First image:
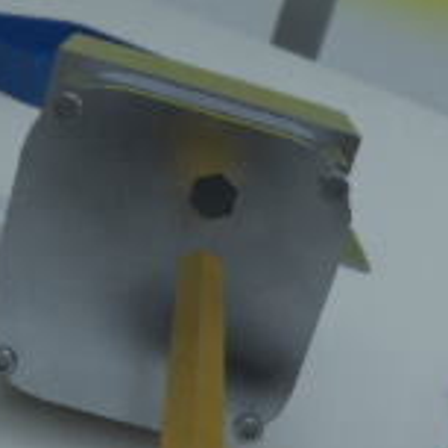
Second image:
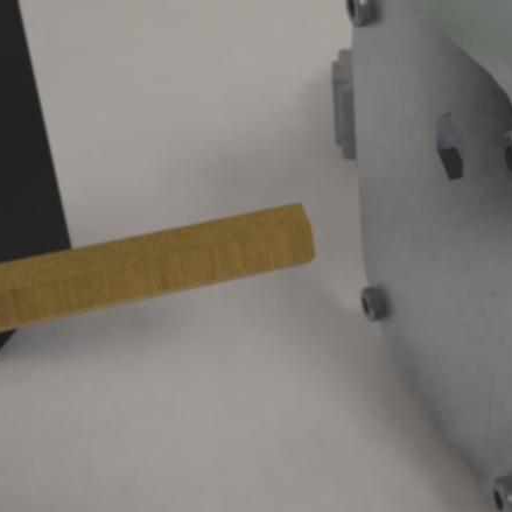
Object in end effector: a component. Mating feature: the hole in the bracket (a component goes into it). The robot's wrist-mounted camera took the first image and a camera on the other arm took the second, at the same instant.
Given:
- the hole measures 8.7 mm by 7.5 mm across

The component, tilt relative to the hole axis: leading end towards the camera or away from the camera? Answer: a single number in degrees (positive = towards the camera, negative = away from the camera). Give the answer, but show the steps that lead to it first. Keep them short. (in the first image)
If it were straight, the component would be seen about 19° from end-on
It's seen about 19° from end-on
Its rear end leans 19 - 19 = 0°
Final answer: 0
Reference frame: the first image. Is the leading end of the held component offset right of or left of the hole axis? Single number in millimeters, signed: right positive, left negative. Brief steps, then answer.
Leading end at (200, 271), hole at (213, 197)
Gap along the axis ≈ 18.2 mm
Pushed straight in, it lands at (201, 236)
Its miss has a component of 11.2 px left
Scale that way ≈ 5.93 px/mm
Offset = 11.2 / 5.93 = 1.9 mm
Final answer: -1.9
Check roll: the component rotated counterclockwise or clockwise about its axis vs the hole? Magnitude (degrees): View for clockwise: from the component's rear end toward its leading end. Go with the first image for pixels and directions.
11° counterclockwise
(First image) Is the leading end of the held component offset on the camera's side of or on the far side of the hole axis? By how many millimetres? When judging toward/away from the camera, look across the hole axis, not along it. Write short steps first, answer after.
The first image: leading end at (200, 271), hole at (213, 197)
The second image: leading end at (305, 232), hole at (449, 147)
Let g be the gap along the axis, d the offset away from the first image's camera, and s the offset to the right in the first image
s ≈ -1.9 mm
In the first image it looks 11.4 mm out along the axis: 0.26 g + 0.97 d + 0.02 s = 11.4
In the second image it looks 18.2 mm out along the axis: 0.93 g + 0.08 d - 0.36 s = 18.2
Solving: g = 18.2 mm, d = 6.9 mm
Final answer: 6.9 mm to the far side
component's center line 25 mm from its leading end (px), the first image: (197, 335)
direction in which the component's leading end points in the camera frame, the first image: [0.02, -0.39, 0.92]
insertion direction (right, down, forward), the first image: [0.01, -0.40, 0.92]
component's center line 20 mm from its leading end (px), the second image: (129, 270)
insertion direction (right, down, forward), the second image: [0.91, -0.23, 0.34]
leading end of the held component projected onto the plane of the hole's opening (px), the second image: (449, 201)
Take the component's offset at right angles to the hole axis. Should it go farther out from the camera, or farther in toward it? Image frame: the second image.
Farther in toward the camera, 3.5 mm.
